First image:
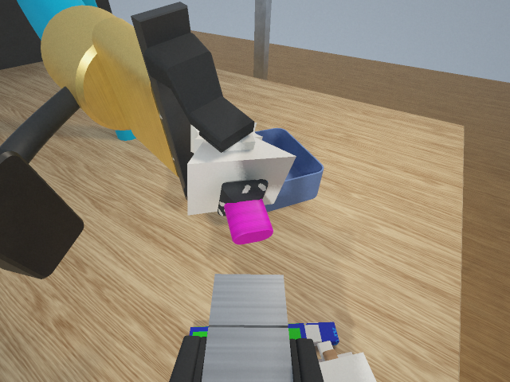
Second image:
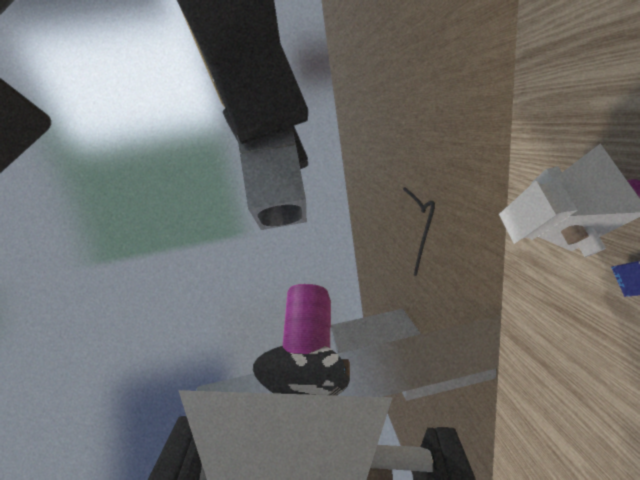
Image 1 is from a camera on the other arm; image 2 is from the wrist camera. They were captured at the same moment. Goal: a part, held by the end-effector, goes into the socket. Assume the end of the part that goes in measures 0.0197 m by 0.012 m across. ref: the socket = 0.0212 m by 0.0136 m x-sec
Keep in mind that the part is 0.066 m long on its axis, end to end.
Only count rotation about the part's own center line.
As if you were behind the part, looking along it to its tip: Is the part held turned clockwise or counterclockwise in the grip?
counterclockwise
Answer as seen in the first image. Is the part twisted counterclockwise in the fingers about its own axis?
no
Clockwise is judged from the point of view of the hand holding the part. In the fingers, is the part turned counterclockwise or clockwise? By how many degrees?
8 degrees counterclockwise
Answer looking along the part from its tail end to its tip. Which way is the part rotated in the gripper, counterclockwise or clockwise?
counterclockwise
